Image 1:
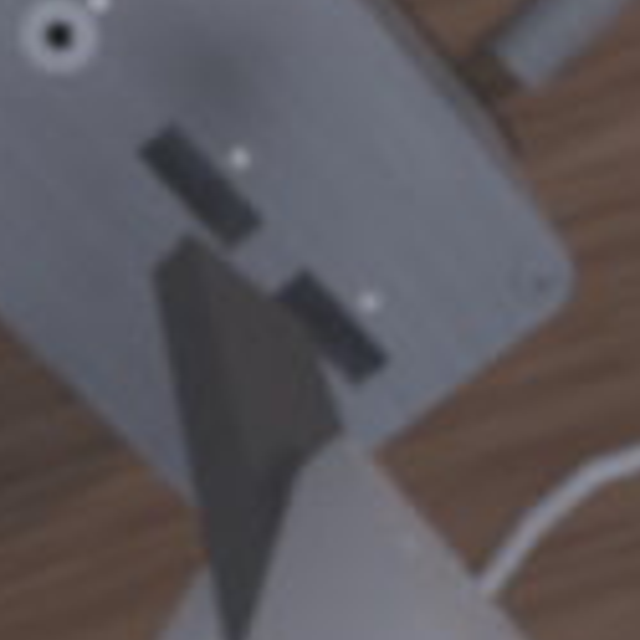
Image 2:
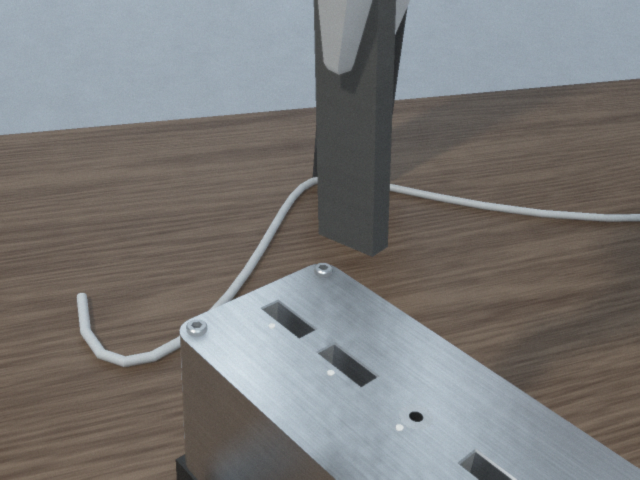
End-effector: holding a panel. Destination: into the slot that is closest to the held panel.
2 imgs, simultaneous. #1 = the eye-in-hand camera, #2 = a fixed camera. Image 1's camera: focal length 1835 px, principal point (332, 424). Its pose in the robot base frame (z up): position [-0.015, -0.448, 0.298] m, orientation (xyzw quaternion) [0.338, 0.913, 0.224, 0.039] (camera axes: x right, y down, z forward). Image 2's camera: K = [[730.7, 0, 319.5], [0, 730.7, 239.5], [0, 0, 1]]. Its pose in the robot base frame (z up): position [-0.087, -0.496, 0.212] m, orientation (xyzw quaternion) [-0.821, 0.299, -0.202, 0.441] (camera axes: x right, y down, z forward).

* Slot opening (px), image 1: (200, 189)
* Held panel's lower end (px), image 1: (230, 299)
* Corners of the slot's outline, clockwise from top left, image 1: (134, 155), (173, 122), (265, 223), (227, 254)
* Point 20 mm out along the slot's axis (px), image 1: (203, 243)
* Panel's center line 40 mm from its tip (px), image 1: (282, 481)
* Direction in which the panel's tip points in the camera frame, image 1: [-0.16, -0.46, 0.87]
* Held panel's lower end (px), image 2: (352, 241)
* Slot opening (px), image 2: (347, 363)
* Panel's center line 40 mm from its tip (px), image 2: (353, 88)
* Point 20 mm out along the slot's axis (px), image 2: (353, 308)
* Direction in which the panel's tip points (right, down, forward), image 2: [0.02, 0.86, 0.50]
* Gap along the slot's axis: 43 mm
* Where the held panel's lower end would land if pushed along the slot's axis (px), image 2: (338, 368)
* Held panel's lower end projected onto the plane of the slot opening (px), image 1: (221, 173)

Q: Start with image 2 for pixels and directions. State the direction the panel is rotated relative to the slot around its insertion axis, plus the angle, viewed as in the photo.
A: counterclockwise, 6°

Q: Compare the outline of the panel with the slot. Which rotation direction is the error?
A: Counterclockwise

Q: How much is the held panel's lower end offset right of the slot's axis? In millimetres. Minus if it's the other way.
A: -2

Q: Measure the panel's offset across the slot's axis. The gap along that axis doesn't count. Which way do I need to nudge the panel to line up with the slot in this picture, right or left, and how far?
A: Right, 2 mm

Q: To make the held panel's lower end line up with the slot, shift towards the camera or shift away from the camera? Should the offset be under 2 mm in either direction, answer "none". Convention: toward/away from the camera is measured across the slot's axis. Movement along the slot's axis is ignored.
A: Away

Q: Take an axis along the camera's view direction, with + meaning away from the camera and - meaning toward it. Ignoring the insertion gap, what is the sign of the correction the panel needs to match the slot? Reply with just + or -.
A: +

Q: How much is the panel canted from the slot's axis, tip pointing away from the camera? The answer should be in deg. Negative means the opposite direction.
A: -1

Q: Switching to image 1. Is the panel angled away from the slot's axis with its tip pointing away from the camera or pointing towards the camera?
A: Towards

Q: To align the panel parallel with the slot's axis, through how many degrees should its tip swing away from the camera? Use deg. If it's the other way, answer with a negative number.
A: 2
